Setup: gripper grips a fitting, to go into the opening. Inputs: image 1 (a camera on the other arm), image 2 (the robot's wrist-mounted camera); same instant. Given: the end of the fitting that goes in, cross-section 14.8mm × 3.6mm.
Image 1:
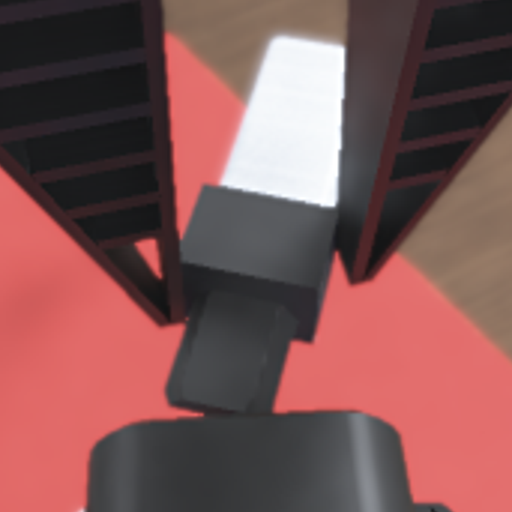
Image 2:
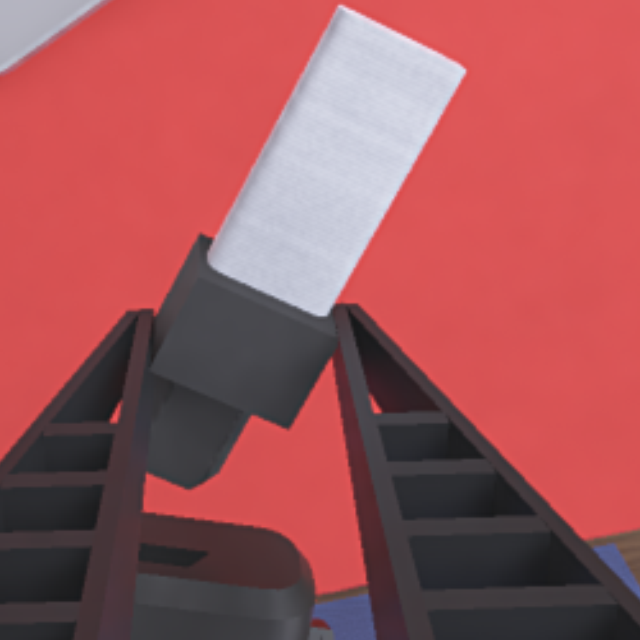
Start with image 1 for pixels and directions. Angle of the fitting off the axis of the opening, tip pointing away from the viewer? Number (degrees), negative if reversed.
8
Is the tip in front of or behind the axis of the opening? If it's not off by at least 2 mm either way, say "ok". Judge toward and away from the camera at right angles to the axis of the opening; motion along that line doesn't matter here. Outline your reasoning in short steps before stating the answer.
Image 1: tip at x=212, y=411, opening at x=211, y=437
Image 2: tip at x=163, y=473, opening at x=151, y=553
Let g be the gap along the axis, d the offset away from image 1's camera, and s the offset to the right in image 1
s ≈ 0.2 mm
In image 1 it looks 3.2 mm out along the axis: 0.81 g - 0.58 d = 3.2
In image 2 it looks 9.9 mm out along the axis: 0.84 g + 0.54 d + 0.04 s = 9.9
Solving: g = 8.1 mm, d = 5.8 mm
Final answer: Behind
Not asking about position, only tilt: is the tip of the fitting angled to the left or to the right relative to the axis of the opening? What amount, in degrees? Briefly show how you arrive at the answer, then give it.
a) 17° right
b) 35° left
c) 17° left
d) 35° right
Tip at x=212, y=411
50 mm back along its center line: x=298, y=133
If it were straight, that would be at x=204, y=157
The difference has a component of 92.8 px to the right
At about 6.38 px/mm, that's 92.8 / 6.38 = 14.5 mm
Its rear end leans asin(14.5 / 50) = 17° that way, so its tip points to the left
Final answer: c
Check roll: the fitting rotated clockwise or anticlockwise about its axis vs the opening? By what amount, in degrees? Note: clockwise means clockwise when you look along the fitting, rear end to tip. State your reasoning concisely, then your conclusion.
Across its tip, its midline runs from x=168, y=402 to x=256, y=421
Matched to the opening, that would run from x=168, y=402 to x=256, y=420
So it's rolled about 2° anticlockwise
Final answer: 2° anticlockwise
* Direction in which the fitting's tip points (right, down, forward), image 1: [-0.23, 0.76, -0.60]
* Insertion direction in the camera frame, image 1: [0.07, 0.70, -0.71]
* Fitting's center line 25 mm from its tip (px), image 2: x=245, y=323
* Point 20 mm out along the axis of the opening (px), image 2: x=175, y=409
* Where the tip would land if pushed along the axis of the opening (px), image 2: x=154, y=528
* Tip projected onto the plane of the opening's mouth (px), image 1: x=213, y=465
